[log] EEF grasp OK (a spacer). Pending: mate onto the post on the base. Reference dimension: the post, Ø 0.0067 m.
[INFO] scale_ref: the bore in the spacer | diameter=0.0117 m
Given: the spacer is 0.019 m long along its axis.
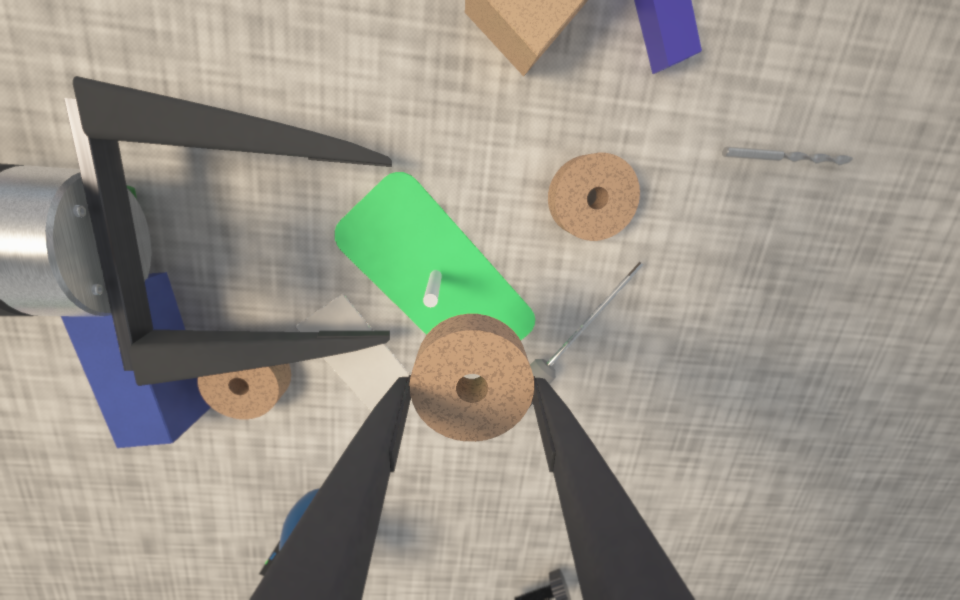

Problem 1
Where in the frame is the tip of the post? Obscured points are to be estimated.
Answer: [430, 300]
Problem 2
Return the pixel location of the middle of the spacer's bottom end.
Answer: [471, 365]
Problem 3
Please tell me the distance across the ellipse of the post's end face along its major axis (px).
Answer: 14
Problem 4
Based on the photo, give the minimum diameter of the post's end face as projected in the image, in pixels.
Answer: 13
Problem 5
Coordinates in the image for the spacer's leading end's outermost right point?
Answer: [526, 368]
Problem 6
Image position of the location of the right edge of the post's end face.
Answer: [437, 300]
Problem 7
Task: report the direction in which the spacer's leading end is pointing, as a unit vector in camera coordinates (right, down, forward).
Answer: [-0.03, -0.28, 0.96]
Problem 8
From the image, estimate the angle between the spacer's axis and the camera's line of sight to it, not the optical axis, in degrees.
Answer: 26
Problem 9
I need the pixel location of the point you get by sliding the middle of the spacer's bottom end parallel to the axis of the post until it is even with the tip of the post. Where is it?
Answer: [469, 333]
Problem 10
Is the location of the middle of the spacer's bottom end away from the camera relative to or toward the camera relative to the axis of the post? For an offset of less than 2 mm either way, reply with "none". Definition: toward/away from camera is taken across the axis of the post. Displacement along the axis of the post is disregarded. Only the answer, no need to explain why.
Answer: Away
